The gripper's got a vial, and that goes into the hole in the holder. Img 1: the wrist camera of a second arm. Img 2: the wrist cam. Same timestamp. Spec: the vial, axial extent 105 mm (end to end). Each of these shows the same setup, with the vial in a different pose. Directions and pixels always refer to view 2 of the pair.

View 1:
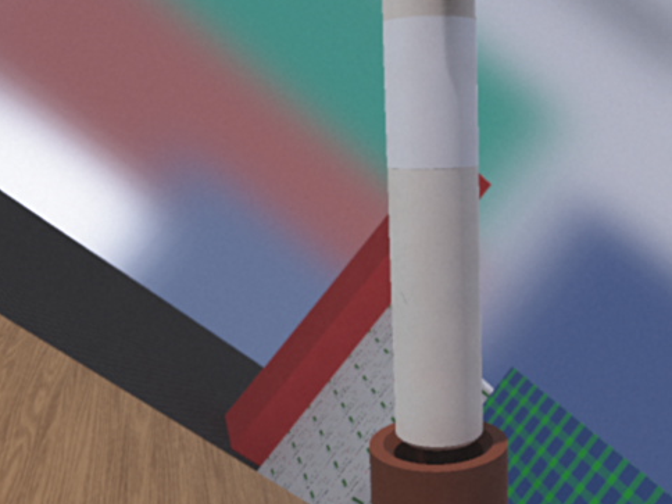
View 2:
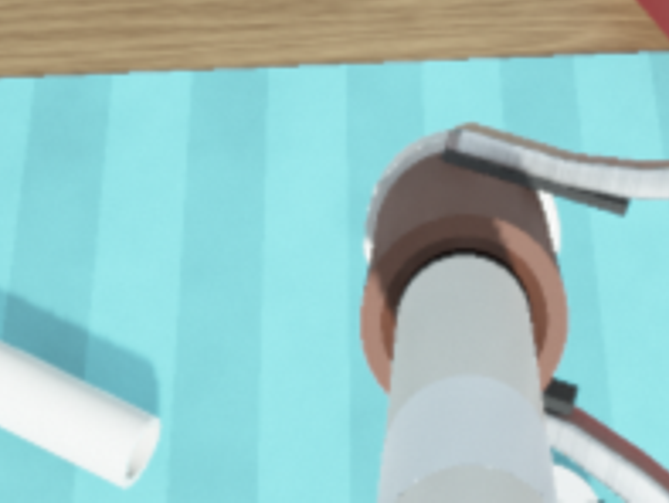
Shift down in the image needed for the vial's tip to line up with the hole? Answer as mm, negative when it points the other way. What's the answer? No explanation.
0
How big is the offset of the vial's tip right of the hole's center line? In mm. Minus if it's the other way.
0
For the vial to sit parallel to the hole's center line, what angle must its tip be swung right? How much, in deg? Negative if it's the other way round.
0
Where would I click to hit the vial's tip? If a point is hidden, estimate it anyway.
x=463, y=321
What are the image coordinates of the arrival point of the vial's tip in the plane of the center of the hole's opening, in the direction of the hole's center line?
x=463, y=318

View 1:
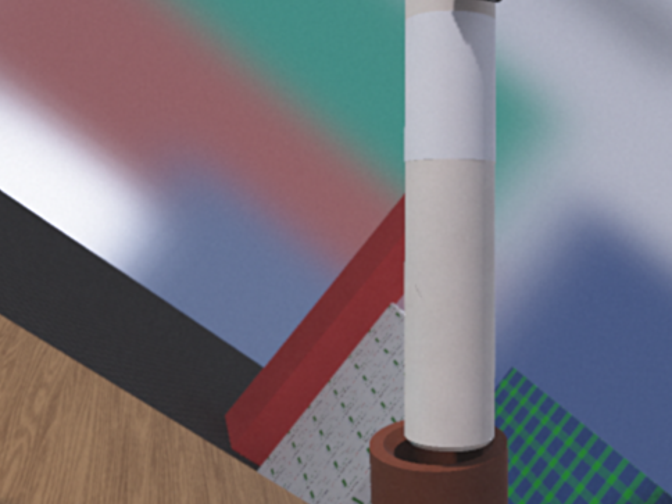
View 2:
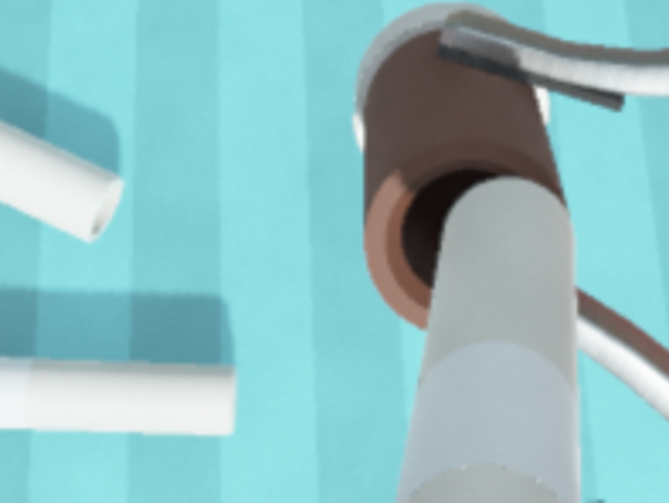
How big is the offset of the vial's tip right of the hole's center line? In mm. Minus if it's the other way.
5
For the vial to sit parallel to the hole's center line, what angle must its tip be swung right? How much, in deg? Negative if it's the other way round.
-5
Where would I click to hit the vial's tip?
x=509, y=240
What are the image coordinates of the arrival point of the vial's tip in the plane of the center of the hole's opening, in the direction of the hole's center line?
x=508, y=233

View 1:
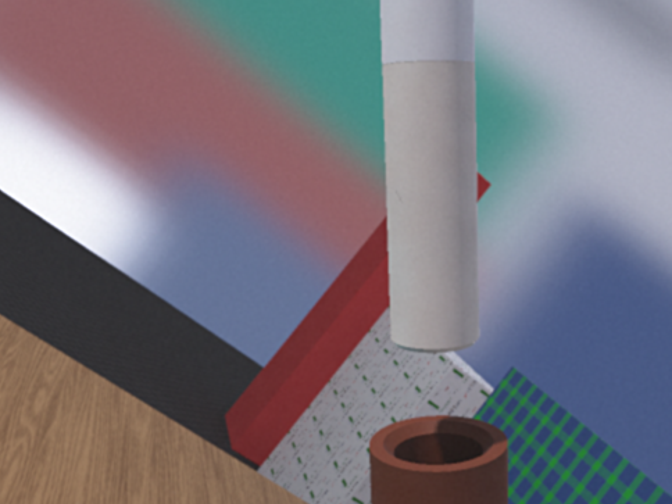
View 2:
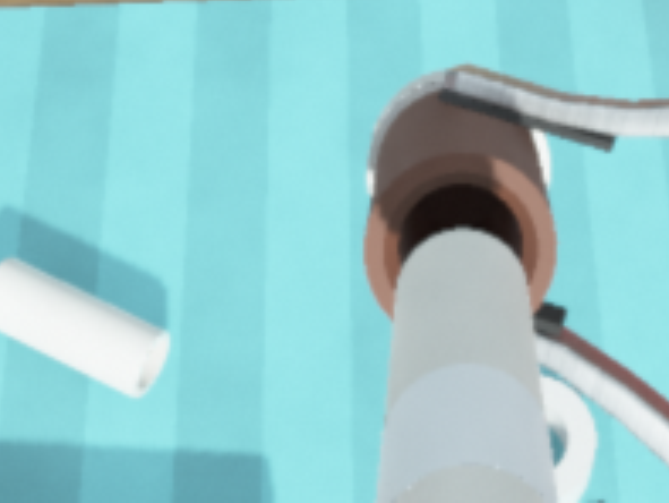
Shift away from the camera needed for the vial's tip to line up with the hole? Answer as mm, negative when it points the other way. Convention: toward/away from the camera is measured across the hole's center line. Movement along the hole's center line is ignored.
0
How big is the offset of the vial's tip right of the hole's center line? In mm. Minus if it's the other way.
0
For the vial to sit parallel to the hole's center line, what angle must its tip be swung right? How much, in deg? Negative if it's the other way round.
0
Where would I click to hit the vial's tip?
x=462, y=294
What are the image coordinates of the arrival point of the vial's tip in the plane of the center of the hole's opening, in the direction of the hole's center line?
x=460, y=251

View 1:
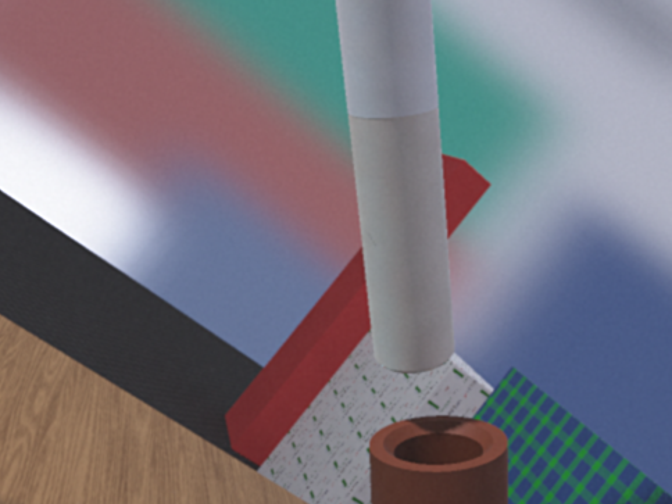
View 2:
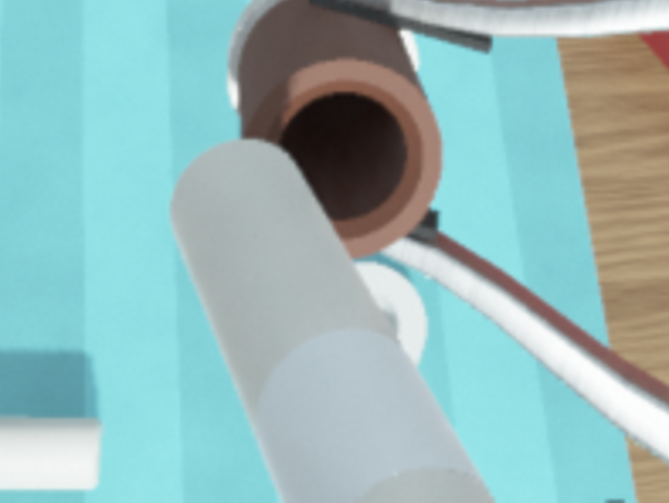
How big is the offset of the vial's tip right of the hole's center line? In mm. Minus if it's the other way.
-14
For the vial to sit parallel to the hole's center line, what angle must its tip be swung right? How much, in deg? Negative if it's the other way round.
10
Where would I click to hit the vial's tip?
x=236, y=200
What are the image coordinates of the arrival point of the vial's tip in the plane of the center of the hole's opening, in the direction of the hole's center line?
x=235, y=169

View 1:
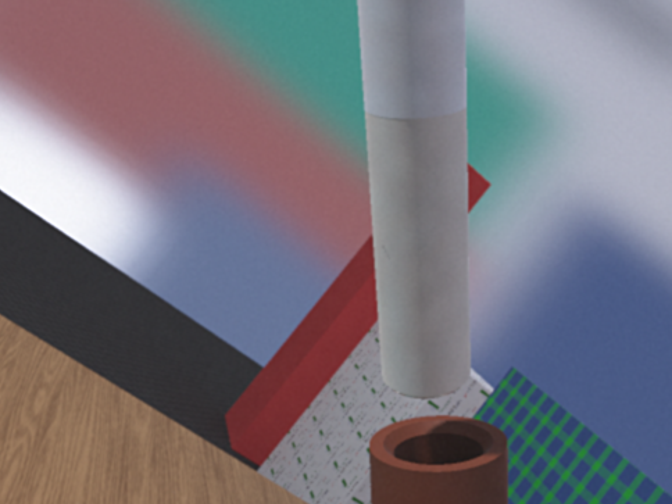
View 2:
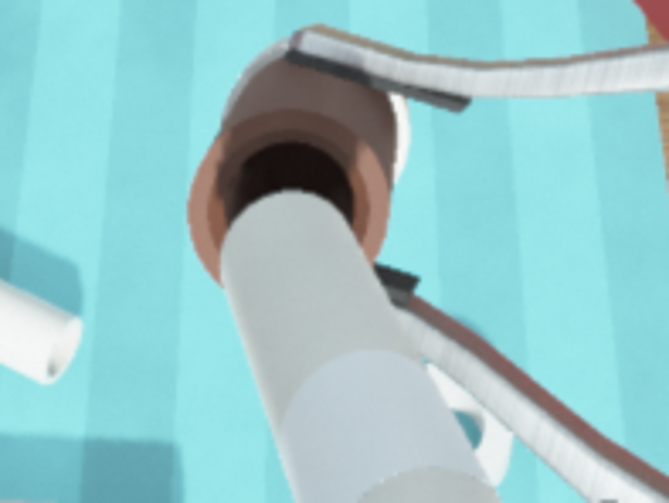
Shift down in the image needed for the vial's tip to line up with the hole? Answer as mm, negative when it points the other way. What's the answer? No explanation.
-2
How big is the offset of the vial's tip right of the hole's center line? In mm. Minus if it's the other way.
1
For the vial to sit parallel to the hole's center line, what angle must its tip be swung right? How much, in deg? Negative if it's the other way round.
13
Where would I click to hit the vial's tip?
x=286, y=255
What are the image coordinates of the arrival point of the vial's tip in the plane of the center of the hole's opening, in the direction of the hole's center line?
x=294, y=227

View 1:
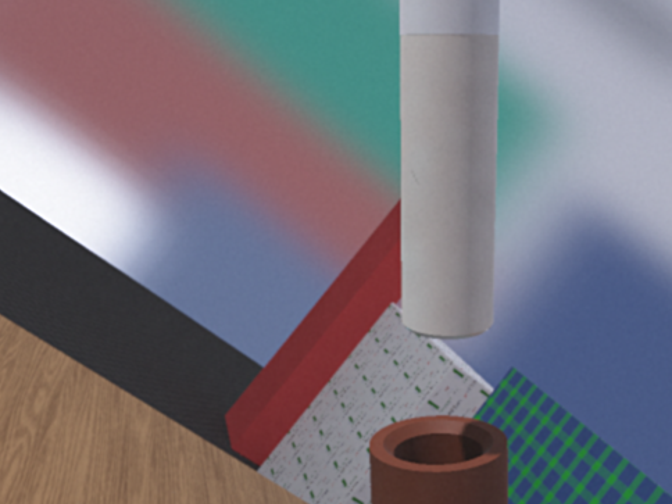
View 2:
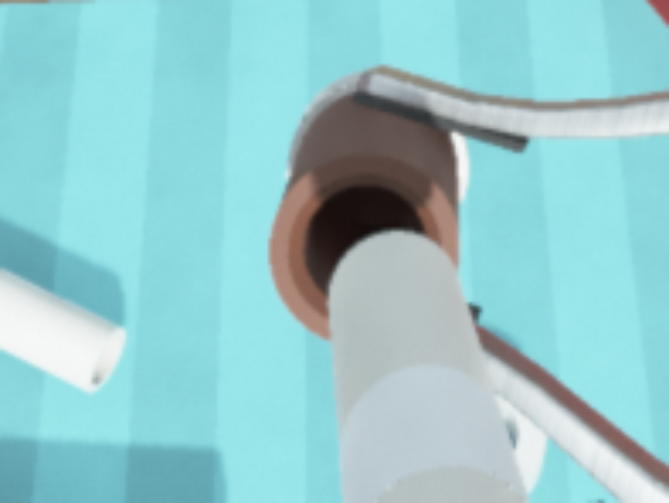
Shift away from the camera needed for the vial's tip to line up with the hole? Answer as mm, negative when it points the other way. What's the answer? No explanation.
1
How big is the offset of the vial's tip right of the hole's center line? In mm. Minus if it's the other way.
5
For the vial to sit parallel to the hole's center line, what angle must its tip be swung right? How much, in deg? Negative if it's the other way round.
5
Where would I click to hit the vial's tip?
x=394, y=296
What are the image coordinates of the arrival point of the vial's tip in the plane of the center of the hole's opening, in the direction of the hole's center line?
x=399, y=243
